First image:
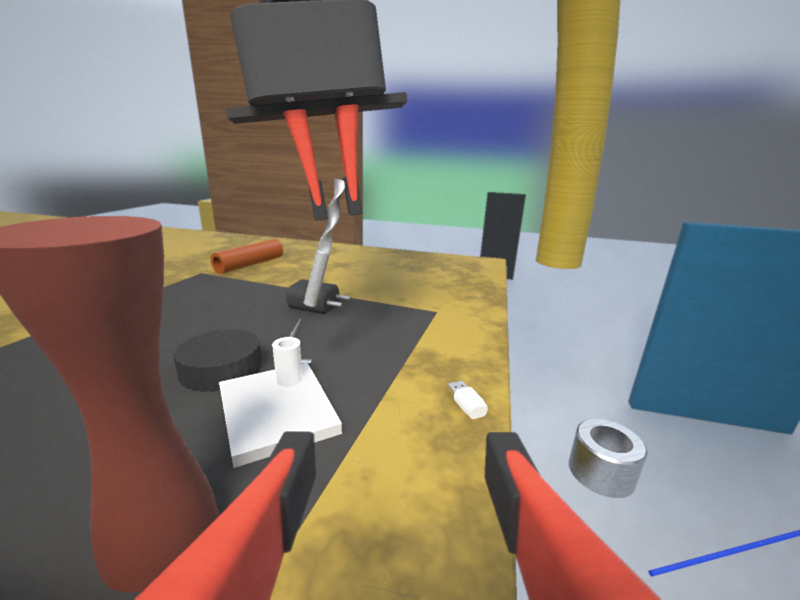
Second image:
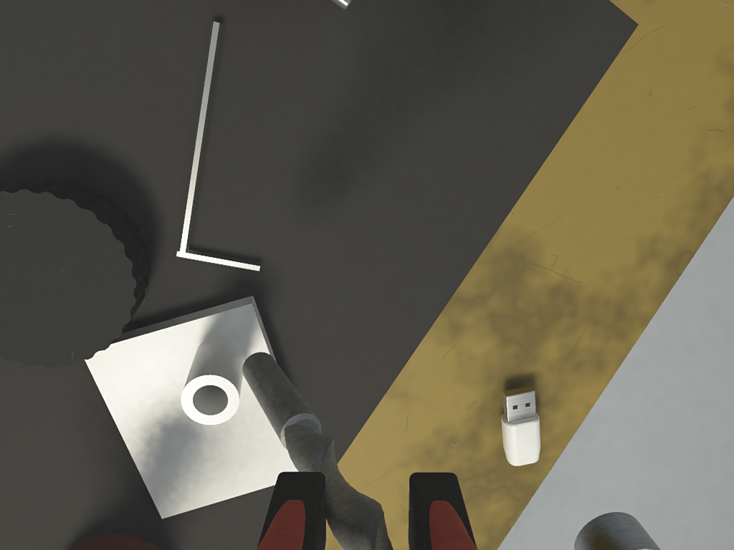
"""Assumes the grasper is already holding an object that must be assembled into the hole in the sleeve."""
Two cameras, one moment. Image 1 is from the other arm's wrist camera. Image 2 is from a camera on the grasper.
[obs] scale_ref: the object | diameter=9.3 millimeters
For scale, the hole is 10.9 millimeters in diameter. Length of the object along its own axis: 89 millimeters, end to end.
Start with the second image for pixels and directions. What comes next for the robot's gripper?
Tilt the object's rear end 15° to the left and 8° further from the camera, pivoting on its leading end. Shift the object 12 mm to the left and 24 mm further from the camera. Then guide it straight in.
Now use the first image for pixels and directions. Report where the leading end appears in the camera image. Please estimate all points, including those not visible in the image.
(309, 305)
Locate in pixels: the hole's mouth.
(286, 343)
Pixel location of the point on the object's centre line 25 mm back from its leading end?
(318, 272)
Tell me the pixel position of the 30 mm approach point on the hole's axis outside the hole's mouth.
(282, 302)
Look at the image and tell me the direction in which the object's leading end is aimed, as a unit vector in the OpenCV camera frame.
[-0.29, 0.93, 0.23]
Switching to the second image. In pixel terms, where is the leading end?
(258, 366)
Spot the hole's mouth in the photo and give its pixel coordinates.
(210, 400)
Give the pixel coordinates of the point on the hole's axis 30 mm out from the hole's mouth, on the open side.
(196, 459)
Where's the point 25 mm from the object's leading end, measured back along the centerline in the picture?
(283, 405)
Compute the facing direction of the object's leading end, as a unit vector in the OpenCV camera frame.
[-0.40, -0.23, 0.89]
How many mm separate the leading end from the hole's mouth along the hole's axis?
19 mm
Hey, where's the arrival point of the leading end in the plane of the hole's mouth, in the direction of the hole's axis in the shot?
(261, 338)
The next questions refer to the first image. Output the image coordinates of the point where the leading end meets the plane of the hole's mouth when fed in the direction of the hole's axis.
(311, 328)
